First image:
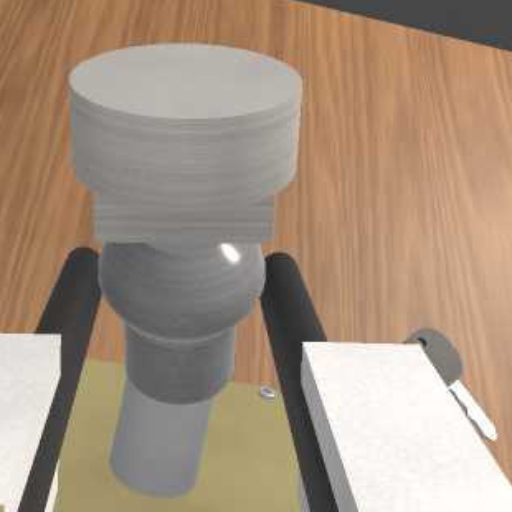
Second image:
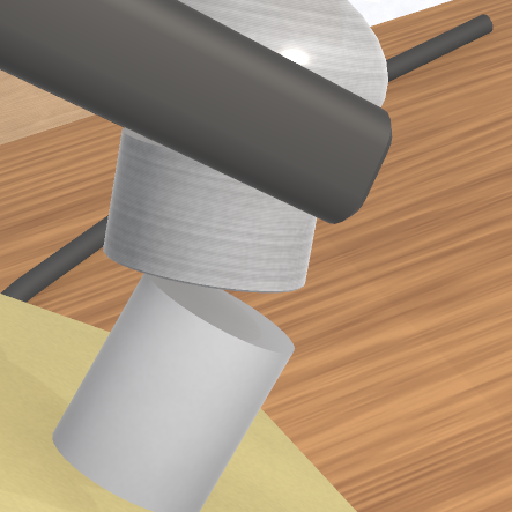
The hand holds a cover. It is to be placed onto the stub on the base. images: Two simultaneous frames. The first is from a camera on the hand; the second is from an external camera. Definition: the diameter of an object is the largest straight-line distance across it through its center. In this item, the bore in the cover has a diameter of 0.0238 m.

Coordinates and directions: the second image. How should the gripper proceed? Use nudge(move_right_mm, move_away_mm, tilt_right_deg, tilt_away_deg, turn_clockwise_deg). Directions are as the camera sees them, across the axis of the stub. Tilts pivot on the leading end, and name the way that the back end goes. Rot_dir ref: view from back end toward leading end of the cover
nudge(4.5, 3.3, 20, 0, 0)
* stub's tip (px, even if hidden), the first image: (173, 368)
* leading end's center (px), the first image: (179, 362)
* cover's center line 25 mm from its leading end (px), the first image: (181, 274)
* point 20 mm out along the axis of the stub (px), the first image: (190, 289)
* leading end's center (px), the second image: (204, 267)
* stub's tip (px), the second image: (221, 308)
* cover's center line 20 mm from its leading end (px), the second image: (230, 116)
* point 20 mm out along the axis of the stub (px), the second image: (296, 178)
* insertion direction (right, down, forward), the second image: [-0.51, 0.85, 0.14]
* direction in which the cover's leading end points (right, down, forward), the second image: [-0.20, 0.96, 0.18]
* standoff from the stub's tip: 4.4 mm
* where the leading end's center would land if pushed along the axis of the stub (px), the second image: (188, 296)
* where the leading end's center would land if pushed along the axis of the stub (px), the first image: (175, 379)
